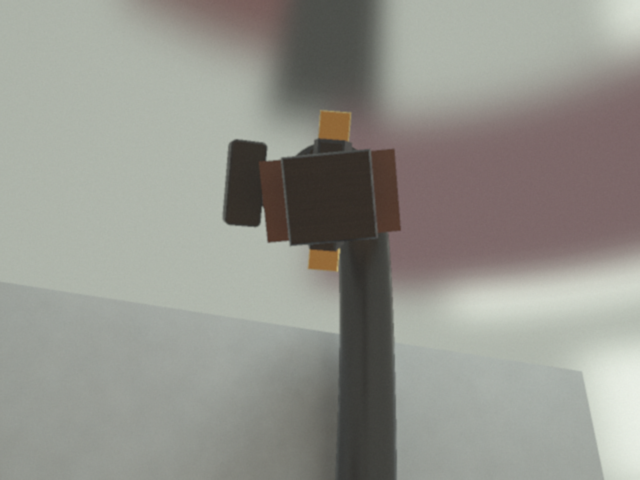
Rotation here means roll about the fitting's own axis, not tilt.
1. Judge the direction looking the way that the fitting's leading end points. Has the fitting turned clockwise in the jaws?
Yes
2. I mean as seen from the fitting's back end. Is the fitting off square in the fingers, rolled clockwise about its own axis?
Yes
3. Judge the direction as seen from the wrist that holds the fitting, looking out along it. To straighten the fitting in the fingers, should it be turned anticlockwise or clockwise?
Anticlockwise
